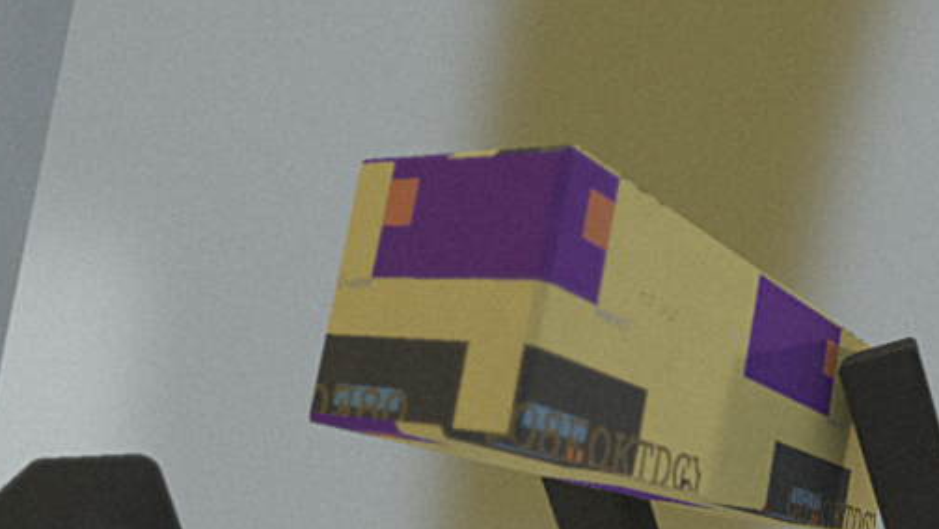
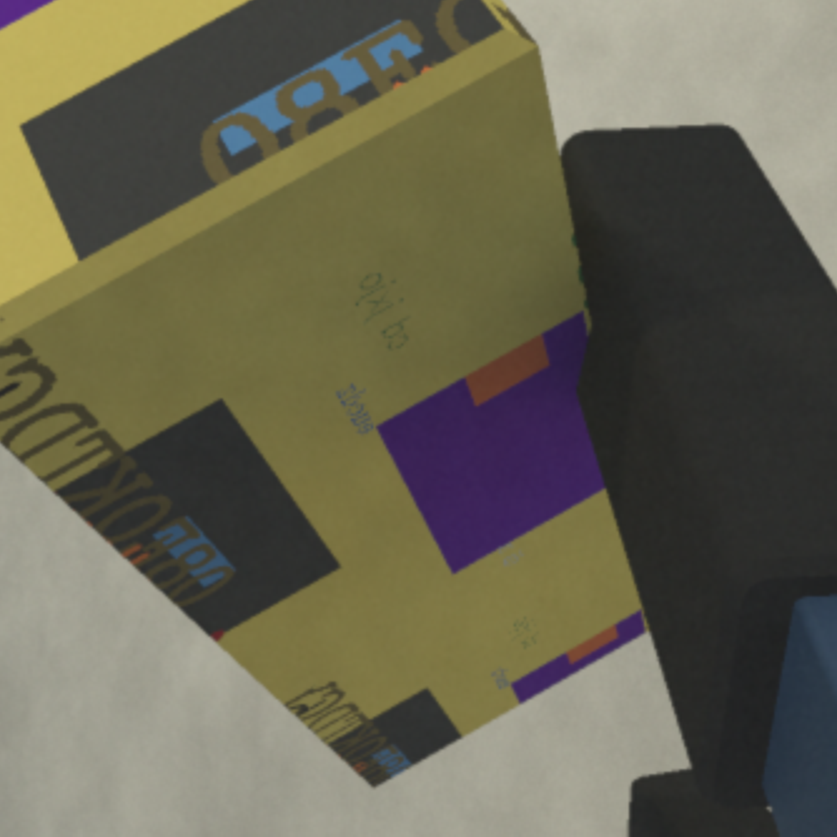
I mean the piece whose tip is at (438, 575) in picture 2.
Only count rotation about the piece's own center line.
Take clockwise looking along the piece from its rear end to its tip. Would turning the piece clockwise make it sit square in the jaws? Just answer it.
Yes
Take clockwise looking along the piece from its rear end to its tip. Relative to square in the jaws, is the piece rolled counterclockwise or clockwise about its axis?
Counterclockwise
